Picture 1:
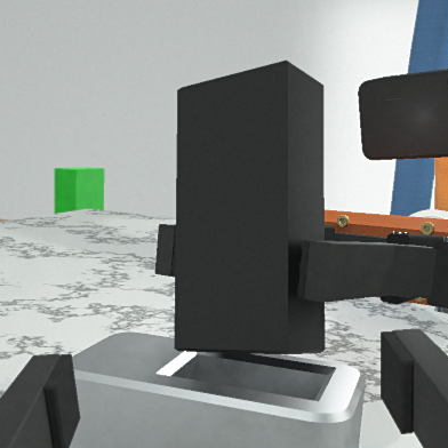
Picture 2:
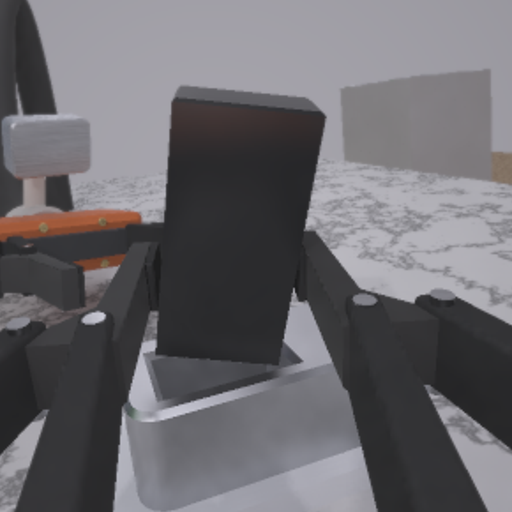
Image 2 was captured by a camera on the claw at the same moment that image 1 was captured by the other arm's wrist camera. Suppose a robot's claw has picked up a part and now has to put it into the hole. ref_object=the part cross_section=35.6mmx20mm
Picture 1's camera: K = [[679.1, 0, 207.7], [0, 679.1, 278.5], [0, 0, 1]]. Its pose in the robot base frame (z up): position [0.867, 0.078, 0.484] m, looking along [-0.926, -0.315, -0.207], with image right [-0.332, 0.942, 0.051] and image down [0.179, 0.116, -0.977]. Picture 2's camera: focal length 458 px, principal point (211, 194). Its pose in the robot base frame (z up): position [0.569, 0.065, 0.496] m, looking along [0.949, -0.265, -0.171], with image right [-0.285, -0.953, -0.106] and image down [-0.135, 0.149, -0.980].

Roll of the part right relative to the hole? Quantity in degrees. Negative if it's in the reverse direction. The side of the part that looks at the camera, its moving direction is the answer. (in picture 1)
-17
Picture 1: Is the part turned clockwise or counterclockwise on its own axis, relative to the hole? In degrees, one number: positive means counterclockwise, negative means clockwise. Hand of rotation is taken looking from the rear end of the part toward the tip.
-17
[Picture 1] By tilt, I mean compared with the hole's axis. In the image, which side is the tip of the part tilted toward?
Right
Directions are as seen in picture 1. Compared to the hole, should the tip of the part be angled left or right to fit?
Left.
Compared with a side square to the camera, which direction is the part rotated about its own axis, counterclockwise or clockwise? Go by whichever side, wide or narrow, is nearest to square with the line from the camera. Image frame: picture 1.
Clockwise
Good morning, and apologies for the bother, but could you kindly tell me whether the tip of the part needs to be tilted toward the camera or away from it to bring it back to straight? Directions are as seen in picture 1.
Away
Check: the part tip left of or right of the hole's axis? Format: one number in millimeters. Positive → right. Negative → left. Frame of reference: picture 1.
-1
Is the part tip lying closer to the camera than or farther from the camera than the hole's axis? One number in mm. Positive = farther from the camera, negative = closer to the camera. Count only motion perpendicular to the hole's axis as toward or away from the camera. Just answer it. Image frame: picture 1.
-1
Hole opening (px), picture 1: (249, 370)
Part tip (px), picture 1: (248, 352)
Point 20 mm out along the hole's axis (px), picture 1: (254, 299)
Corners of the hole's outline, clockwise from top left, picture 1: (166, 372), (197, 347), (328, 368), (312, 397)
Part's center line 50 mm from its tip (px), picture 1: (249, 170)
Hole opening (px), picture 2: (218, 357)
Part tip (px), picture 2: (216, 339)
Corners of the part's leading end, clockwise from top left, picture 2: (164, 316), (268, 325), (274, 365), (158, 355)
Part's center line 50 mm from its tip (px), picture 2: (235, 188)
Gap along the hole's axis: 5 mm
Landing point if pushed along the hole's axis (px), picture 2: (218, 355)
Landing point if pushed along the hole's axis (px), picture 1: (247, 371)
